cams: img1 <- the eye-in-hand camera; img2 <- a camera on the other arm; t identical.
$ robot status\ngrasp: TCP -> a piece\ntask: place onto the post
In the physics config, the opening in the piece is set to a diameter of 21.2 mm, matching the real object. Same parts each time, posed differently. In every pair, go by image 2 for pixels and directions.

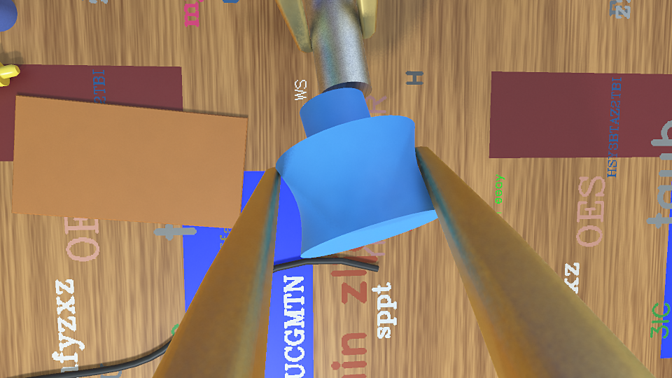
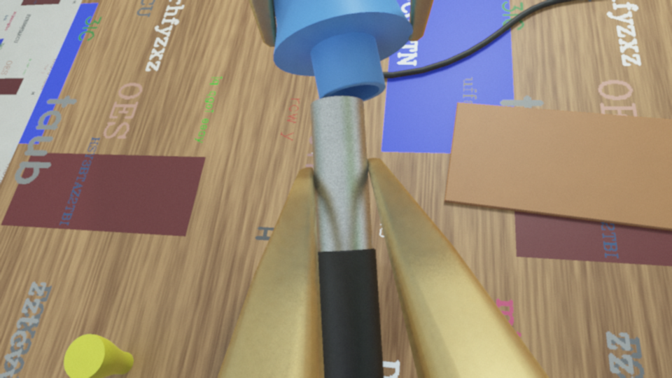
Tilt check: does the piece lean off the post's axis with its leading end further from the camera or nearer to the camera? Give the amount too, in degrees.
0 degrees

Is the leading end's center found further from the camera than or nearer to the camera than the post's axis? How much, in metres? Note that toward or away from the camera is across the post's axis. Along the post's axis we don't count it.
0.0003 m further
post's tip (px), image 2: (336, 104)

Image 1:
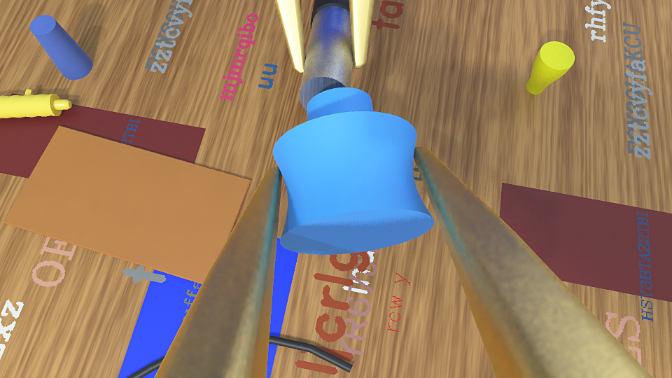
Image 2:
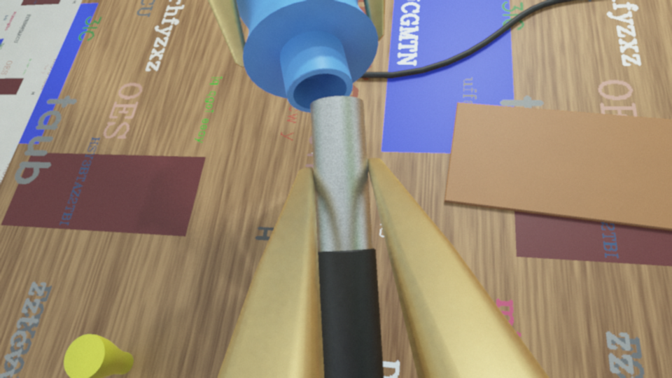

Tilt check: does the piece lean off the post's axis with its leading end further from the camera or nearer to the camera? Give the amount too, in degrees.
21 degrees nearer

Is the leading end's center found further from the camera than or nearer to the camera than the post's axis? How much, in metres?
0.0000 m
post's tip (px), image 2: (336, 104)

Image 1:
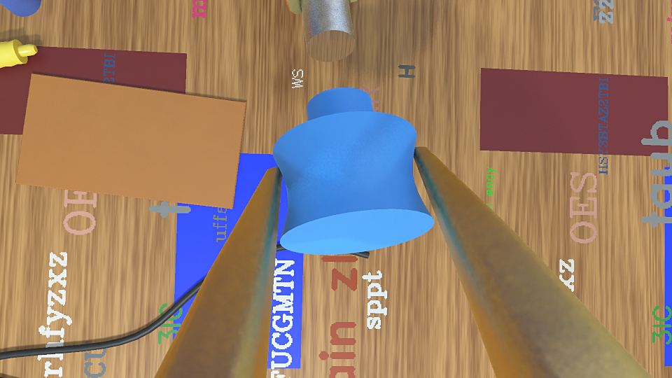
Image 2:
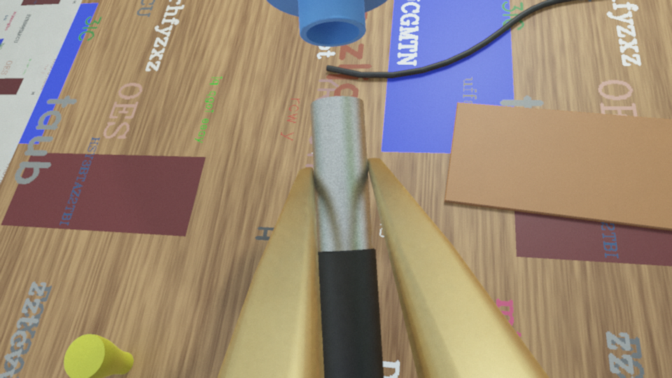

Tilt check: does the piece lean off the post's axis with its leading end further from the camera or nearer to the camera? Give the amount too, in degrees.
0 degrees

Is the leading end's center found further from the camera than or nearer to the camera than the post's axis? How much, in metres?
0.0000 m
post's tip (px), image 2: (336, 104)

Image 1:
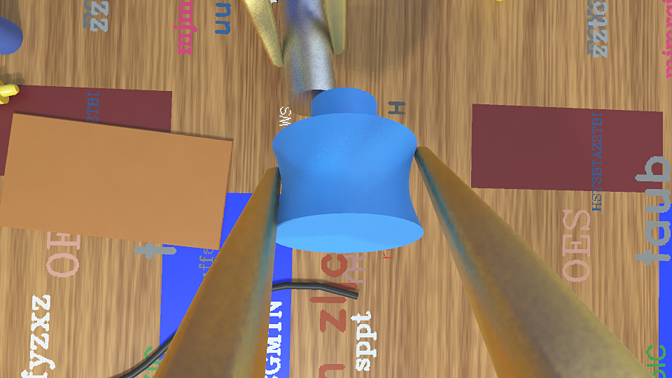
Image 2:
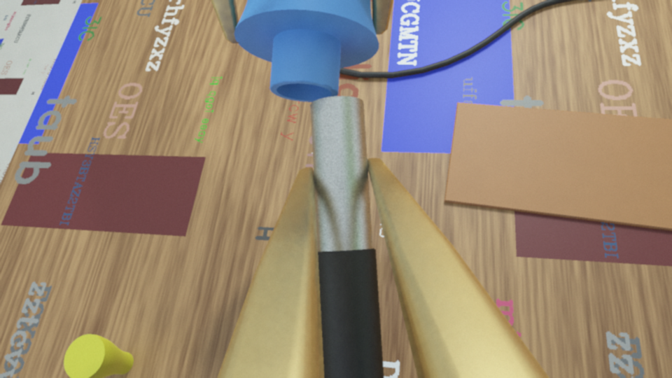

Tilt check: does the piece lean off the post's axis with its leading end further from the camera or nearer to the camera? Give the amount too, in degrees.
0 degrees

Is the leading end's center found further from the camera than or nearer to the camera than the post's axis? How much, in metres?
0.0027 m nearer
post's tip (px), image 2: (336, 104)
